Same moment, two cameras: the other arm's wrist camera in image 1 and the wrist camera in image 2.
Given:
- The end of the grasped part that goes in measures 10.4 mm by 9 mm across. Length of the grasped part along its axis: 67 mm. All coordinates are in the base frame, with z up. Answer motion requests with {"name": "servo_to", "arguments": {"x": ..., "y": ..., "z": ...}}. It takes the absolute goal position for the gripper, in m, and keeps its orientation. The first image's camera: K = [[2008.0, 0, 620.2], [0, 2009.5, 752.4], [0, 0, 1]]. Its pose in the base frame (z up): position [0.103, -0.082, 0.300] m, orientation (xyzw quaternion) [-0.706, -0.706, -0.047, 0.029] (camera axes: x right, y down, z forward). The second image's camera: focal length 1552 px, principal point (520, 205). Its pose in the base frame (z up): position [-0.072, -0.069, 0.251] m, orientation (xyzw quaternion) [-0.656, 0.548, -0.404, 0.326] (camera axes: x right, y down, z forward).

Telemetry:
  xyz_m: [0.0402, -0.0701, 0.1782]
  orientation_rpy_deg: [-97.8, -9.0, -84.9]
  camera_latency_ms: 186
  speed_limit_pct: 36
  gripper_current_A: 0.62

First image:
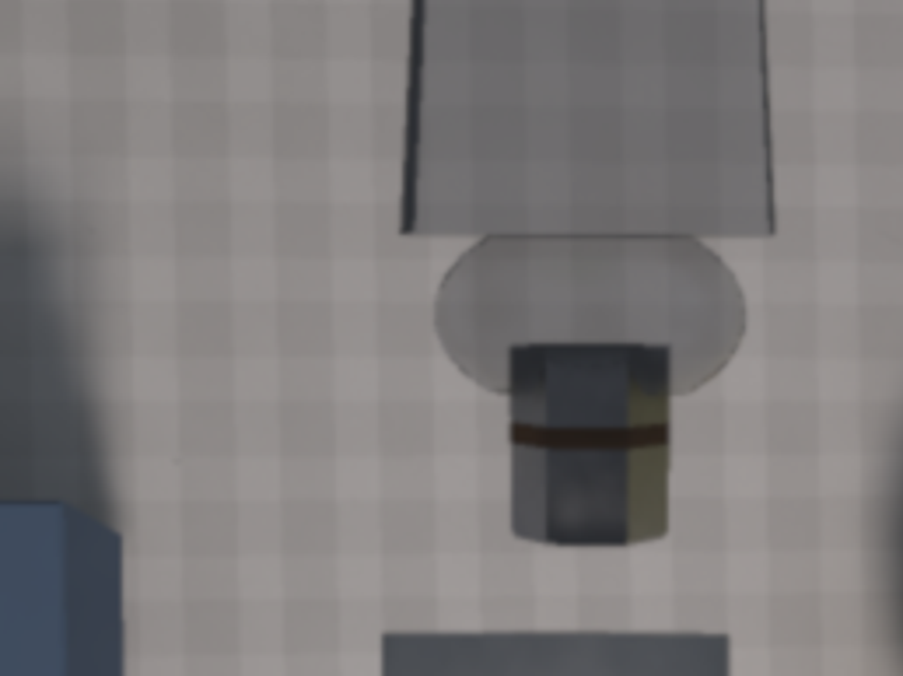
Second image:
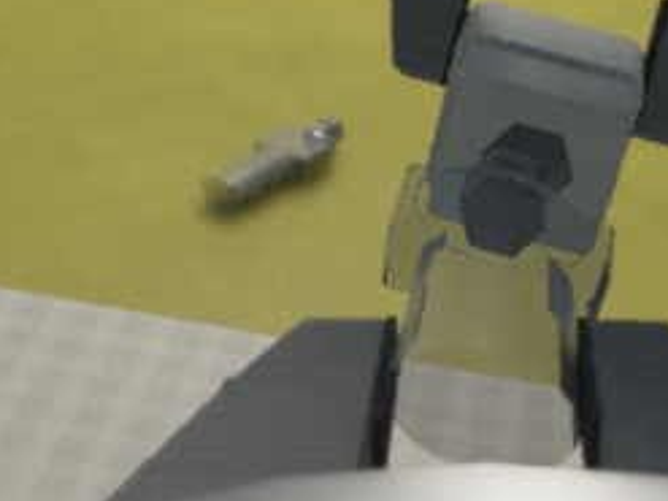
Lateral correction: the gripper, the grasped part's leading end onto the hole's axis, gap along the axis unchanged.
{"name": "servo_to", "arguments": {"x": 0.0402, "y": -0.0723, "z": 0.1785}}
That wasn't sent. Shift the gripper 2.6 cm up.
{"name": "servo_to", "arguments": {"x": 0.0402, "y": -0.0701, "z": 0.2042}}
